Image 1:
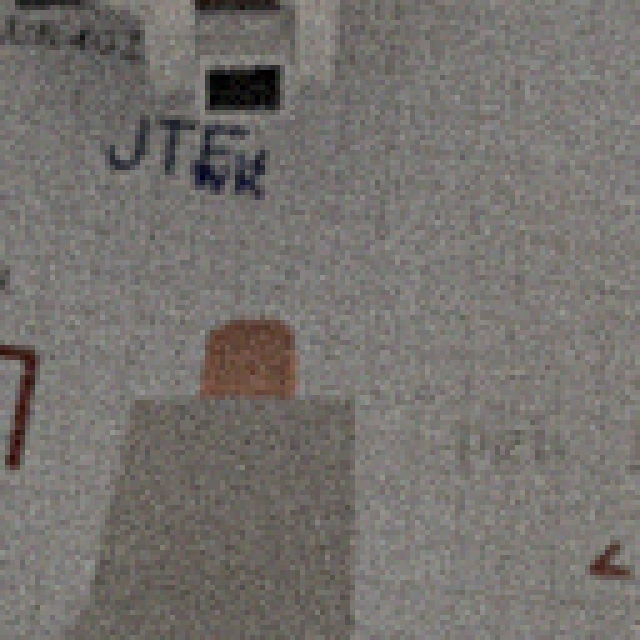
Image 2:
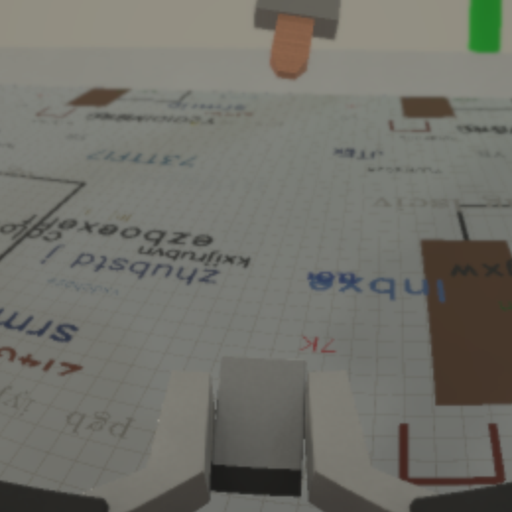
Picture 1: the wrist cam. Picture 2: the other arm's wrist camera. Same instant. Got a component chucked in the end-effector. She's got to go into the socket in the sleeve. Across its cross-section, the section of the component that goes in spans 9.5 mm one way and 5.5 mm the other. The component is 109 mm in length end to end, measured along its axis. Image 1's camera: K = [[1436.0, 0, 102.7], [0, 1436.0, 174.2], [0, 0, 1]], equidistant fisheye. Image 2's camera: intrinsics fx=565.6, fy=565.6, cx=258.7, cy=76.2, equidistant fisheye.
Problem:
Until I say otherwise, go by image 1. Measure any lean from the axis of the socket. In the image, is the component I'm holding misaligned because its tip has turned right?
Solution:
Yes
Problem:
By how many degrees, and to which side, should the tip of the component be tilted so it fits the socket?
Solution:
6° to the left
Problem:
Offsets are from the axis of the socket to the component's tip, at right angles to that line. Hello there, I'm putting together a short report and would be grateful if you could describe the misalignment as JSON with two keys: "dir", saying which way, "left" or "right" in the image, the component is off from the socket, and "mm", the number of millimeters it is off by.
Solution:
{"dir": "left", "mm": 1}
